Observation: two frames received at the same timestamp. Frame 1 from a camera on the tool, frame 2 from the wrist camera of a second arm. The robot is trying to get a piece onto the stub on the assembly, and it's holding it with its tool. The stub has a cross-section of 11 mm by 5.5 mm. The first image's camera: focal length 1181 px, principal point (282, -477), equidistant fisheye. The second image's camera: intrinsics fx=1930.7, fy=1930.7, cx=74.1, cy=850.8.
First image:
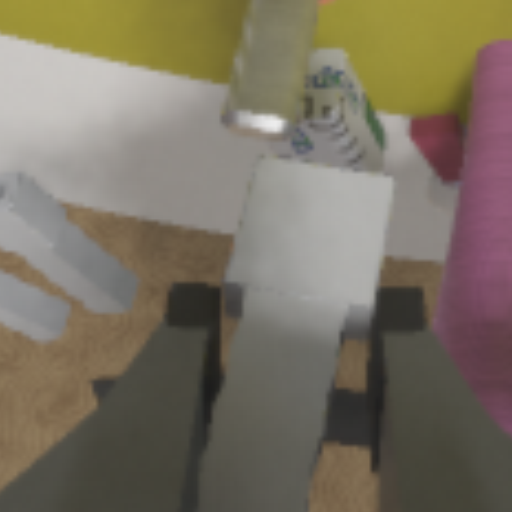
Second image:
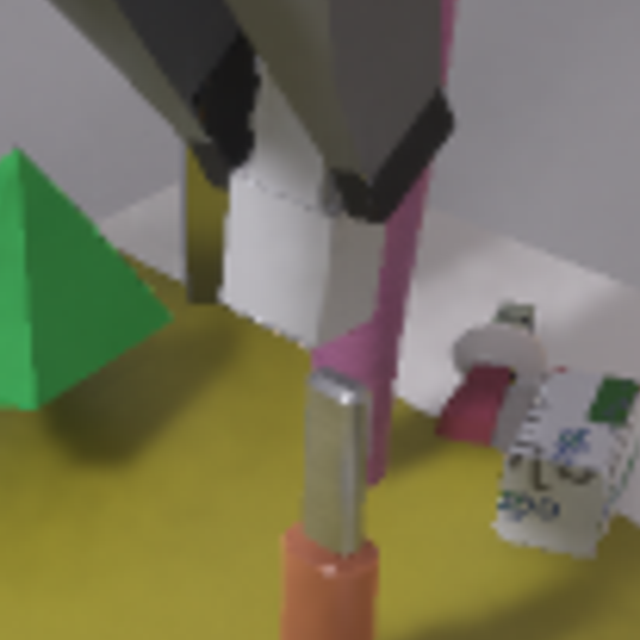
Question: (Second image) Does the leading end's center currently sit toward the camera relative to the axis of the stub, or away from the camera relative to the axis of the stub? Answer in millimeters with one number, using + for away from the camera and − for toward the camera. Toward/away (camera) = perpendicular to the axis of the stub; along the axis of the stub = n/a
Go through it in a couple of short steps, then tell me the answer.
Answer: The second image: leading end at (296, 309), stub at (339, 378)
The first image: leading end at (324, 187), stub at (256, 133)
Let g be the gap along the axis, d the offset away from the second image's camera, and s the offset to the right in the second image
s ≈ -6.7 mm
In the second image it looks 9.7 mm out along the axis: 0.85 g + 0.52 d + 0.01 s = 9.7
In the first image it looks 10.8 mm across the axis (right is positive): 0.71 d - 0.7 s = 10.8
Solving: g = 6.2 mm, d = 8.6 mm
Answer: 8.6
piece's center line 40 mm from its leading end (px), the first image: (263, 451)
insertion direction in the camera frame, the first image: [0.16, -0.44, 0.89]
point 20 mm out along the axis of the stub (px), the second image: (345, 252)
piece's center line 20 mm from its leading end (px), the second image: (311, 180)
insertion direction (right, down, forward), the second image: [0.05, 0.70, 0.71]
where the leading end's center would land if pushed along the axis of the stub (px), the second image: (295, 346)
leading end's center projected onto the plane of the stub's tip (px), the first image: (330, 152)
